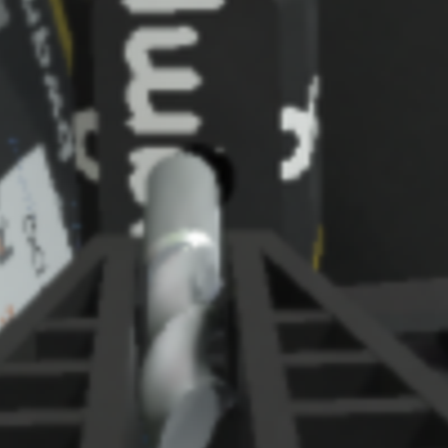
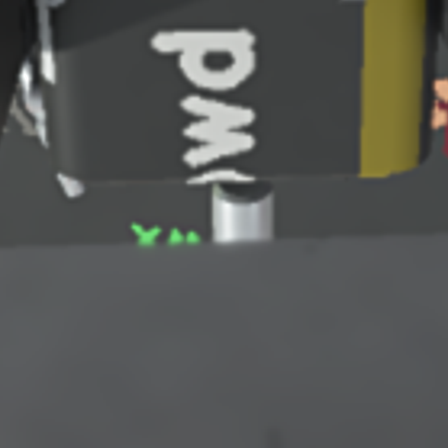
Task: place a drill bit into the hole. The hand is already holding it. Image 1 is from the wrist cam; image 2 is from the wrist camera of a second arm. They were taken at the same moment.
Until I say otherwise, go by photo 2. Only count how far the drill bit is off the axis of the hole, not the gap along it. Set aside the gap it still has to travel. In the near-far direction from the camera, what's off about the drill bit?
It's too far from the camera.
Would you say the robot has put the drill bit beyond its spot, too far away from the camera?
Yes
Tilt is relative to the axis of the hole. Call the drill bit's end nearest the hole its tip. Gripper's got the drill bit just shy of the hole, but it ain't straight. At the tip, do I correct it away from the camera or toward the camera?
Toward
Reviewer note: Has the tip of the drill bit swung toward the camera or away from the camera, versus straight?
The tip has swung 6° away from the camera.
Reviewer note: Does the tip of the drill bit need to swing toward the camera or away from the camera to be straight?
The tip needs to swing 6° toward the camera.
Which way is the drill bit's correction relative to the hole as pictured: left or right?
Right
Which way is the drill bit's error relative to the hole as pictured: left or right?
Left
